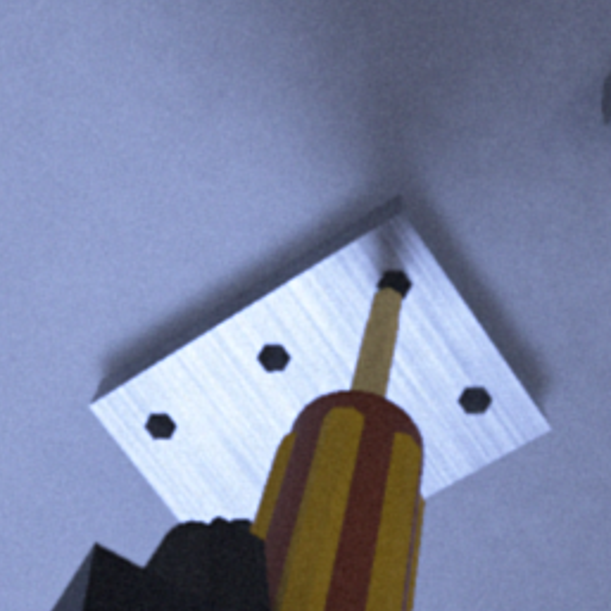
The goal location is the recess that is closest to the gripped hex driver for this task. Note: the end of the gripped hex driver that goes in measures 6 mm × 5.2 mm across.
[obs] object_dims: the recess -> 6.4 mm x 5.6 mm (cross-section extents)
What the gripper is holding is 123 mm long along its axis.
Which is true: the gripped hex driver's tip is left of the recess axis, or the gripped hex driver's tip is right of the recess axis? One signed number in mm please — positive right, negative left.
-1.4
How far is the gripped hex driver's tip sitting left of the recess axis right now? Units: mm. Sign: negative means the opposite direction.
1.4
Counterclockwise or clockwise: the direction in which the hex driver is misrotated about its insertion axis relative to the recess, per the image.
counterclockwise
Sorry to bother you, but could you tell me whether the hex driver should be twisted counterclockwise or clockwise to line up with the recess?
Clockwise
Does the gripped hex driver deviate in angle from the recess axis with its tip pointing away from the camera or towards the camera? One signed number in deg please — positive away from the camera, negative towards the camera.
-4
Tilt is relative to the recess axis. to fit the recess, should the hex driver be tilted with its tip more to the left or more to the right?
left
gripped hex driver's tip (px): (387, 300)
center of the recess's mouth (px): (394, 285)
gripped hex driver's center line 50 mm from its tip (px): (355, 450)
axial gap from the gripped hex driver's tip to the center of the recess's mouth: 2.8 mm
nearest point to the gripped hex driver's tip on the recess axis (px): (394, 290)
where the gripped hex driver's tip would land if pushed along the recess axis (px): (387, 295)
